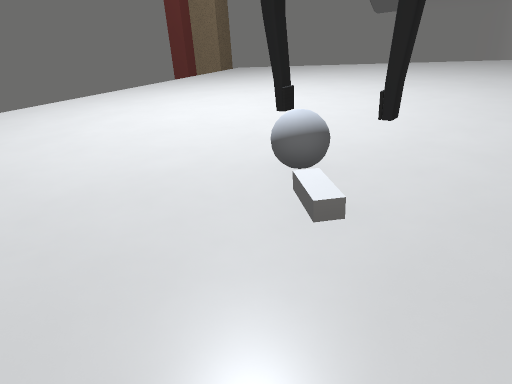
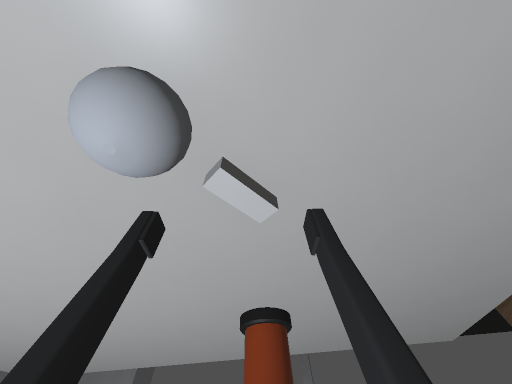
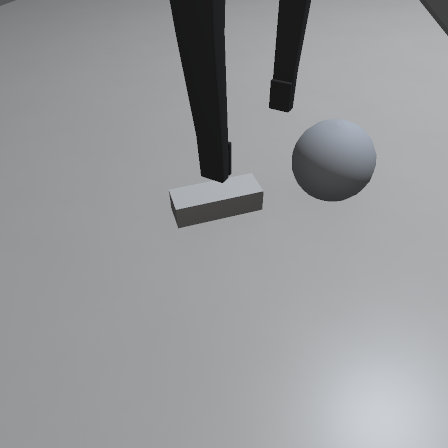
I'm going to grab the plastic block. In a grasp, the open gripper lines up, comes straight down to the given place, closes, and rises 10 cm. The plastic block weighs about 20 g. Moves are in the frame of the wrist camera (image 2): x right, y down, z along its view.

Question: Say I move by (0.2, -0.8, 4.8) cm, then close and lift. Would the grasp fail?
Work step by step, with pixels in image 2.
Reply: Open fingertips: (194, 200) and (292, 199)
Their height above the table: 2.0 cm
Way in: clear.
Between the pads: nothing. They close 0.4 cm short of it.
Answer: Yes

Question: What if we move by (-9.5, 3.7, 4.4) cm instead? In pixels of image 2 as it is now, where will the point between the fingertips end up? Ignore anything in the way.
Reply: (115, 259)

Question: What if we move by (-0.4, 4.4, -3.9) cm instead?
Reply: (210, 364)

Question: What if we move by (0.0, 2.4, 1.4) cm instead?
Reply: (236, 254)

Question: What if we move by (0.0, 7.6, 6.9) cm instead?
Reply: (242, 294)
